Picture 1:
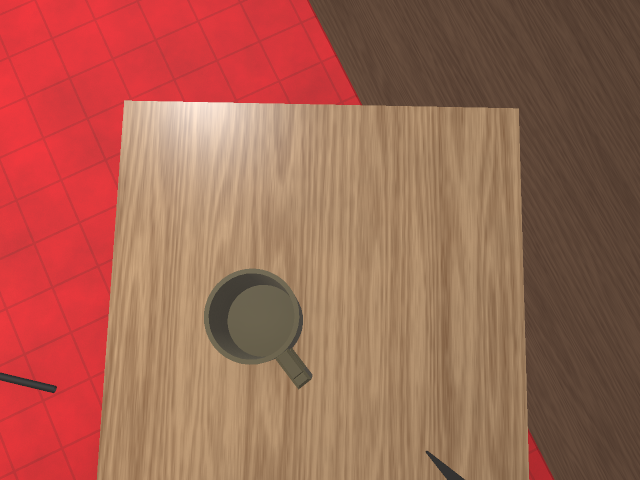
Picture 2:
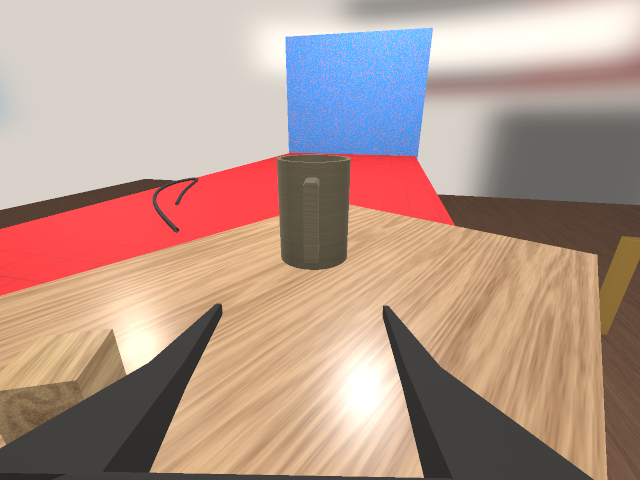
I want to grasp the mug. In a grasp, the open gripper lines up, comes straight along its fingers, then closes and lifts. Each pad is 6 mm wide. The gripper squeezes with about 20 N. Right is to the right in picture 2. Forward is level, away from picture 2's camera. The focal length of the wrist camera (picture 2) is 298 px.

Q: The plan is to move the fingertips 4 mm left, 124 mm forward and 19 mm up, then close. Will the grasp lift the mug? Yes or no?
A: Yes

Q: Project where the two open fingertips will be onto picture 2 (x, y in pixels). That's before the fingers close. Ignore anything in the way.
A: [259, 205] and [351, 205]

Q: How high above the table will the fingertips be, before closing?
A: 62 mm
